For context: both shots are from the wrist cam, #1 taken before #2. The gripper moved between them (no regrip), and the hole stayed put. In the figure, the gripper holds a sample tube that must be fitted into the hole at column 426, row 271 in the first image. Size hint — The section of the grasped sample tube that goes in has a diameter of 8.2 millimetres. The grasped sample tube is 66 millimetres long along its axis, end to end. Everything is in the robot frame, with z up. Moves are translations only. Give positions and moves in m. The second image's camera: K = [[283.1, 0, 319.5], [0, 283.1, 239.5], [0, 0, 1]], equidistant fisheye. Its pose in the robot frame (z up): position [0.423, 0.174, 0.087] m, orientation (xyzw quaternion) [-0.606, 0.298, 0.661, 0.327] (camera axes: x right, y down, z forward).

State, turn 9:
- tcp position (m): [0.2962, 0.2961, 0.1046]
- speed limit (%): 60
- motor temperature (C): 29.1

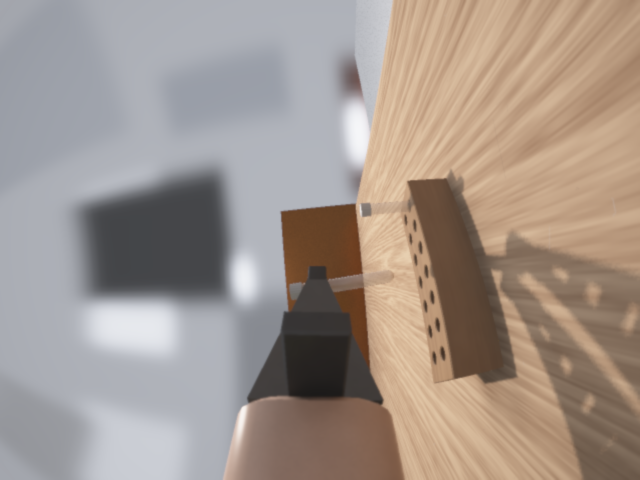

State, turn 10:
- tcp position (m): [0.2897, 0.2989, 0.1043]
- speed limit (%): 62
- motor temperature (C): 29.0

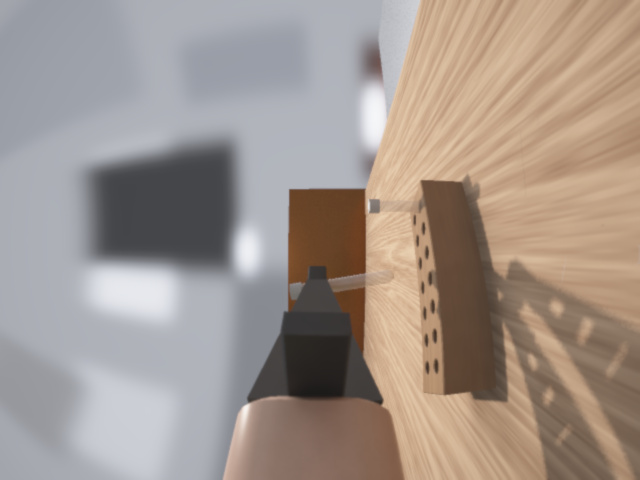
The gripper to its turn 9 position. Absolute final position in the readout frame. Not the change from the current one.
[0.2962, 0.2961, 0.1046]
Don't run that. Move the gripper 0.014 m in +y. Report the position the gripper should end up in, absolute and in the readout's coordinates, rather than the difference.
[0.2897, 0.3129, 0.1043]
